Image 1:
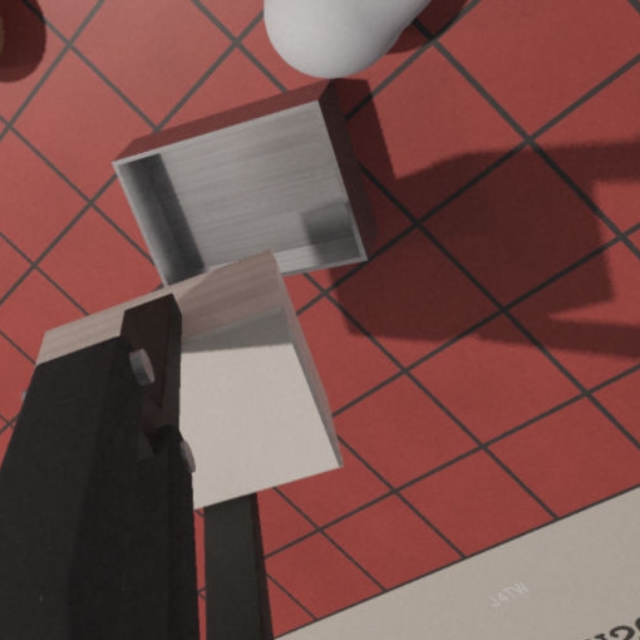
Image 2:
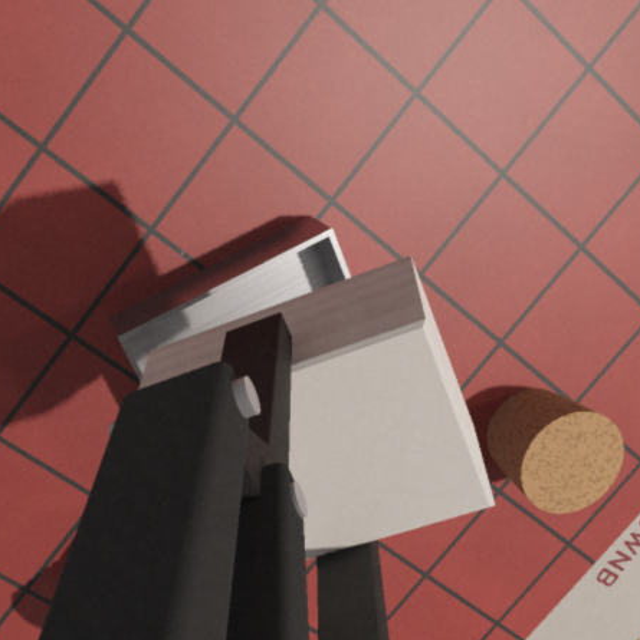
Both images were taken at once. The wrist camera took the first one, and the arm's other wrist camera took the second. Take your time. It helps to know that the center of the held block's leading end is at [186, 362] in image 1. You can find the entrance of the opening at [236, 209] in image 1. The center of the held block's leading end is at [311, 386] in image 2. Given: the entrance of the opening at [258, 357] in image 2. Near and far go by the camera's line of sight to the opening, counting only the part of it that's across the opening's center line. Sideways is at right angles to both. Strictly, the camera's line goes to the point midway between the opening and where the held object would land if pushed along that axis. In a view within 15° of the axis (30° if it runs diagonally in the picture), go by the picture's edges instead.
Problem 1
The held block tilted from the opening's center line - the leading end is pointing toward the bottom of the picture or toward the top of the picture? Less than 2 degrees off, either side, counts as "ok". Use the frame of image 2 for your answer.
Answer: up

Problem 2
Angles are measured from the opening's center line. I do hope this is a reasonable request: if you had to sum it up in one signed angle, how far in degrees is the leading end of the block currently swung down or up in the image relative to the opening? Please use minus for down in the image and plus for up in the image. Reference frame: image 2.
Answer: +8°

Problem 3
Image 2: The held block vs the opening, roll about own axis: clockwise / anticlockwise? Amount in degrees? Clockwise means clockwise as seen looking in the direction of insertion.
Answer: anticlockwise, 1 degree

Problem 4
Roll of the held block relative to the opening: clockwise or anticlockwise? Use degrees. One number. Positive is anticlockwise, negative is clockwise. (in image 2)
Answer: +1

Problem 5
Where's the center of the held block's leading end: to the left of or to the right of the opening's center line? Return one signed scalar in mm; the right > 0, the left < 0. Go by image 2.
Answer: -4.5

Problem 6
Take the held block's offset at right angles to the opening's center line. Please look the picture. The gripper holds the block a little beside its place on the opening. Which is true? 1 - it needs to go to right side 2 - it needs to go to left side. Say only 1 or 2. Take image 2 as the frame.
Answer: 1

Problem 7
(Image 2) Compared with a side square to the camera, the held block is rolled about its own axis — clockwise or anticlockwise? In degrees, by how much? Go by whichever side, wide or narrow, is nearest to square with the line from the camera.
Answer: anticlockwise, 20 degrees

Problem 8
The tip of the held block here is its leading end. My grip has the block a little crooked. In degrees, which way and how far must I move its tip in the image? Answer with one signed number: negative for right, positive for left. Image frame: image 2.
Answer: 18°

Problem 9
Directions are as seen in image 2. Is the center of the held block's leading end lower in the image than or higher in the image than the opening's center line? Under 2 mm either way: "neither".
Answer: higher

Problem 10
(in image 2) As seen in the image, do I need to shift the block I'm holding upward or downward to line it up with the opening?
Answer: downward
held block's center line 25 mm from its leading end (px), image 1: [186, 423]
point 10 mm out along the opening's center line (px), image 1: [224, 227]
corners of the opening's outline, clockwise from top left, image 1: [117, 165], [314, 106], [361, 256], [171, 294]
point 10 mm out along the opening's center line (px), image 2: [270, 371]
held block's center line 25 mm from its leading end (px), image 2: [312, 456]
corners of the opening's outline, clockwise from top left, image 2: [124, 339], [329, 235], [383, 375], [192, 472]
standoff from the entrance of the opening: 50.4 mm
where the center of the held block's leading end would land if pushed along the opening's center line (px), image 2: [241, 312]
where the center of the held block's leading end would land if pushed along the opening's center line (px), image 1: [249, 253]
